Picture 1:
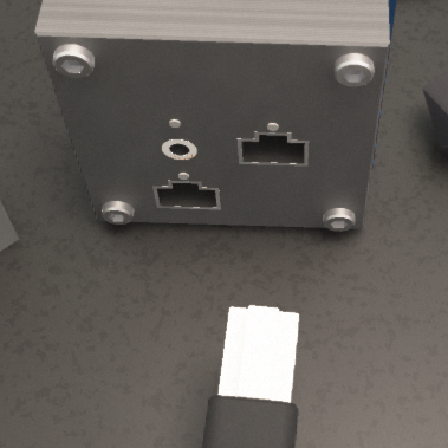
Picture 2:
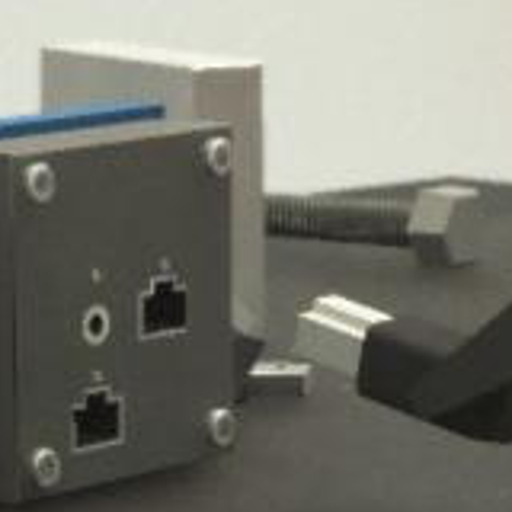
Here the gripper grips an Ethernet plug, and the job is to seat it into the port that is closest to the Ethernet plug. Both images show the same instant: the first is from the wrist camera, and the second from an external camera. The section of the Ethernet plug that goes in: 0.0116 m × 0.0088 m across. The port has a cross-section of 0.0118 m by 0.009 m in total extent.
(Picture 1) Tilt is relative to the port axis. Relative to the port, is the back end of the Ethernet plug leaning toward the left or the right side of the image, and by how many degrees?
Toward the left side, 3 degrees
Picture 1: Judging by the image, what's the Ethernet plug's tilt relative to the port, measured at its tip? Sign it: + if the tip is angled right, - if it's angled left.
3°
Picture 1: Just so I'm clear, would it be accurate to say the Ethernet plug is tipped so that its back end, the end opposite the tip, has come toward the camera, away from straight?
No
